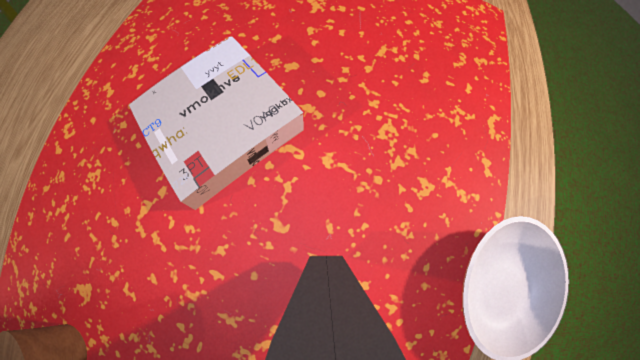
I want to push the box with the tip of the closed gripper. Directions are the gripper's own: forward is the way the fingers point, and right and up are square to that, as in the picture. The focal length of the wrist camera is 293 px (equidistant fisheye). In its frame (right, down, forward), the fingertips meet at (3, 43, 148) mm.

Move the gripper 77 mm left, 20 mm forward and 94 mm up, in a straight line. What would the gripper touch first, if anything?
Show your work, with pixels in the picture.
Path of the gripper's tip: (325, 262) to (167, 71)
Height above the table: 15 mm to 66 mm
Nothing is in the way.
Answer: Nothing
